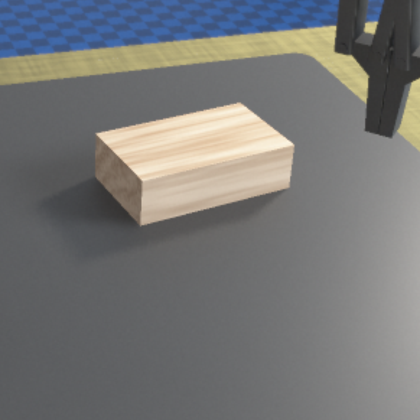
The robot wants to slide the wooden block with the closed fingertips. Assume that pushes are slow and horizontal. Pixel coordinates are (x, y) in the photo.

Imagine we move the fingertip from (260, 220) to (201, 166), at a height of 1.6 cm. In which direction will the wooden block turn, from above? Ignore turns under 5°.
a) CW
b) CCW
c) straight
c
